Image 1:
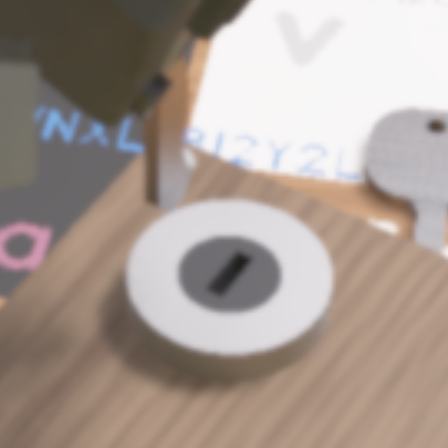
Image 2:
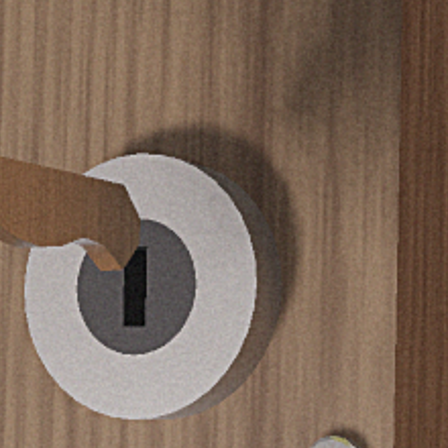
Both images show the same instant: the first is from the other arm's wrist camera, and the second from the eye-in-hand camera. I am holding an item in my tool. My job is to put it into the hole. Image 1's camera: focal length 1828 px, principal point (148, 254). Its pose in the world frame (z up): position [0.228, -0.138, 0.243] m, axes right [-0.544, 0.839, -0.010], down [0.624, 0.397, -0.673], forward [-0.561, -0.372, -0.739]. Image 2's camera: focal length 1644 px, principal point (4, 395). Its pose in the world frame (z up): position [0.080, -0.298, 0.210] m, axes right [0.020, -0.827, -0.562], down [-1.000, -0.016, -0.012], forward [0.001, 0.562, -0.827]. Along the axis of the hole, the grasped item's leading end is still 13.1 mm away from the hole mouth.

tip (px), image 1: (169, 202)
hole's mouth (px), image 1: (229, 273)
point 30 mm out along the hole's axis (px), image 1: (235, 104)
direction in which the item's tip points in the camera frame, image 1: [0.01, 0.68, 0.74]
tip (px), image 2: (129, 231)
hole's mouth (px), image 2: (135, 286)
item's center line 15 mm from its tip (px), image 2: (39, 214)
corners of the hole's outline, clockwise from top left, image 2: (124, 247), (147, 246), (145, 326), (123, 326)
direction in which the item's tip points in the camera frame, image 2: [0.56, 0.01, 0.83]
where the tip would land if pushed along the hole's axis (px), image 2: (195, 243)
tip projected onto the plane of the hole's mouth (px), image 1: (169, 272)

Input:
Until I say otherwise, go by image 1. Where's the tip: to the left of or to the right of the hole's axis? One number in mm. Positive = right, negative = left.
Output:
-7.8

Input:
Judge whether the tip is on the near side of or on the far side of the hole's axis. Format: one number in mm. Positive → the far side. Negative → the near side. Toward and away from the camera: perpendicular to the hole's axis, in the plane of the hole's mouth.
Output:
0.0

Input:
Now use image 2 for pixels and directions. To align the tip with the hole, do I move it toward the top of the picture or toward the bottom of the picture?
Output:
down

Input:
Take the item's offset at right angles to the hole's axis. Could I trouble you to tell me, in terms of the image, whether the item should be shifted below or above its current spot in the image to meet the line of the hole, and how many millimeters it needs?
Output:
Below, 5.1 mm
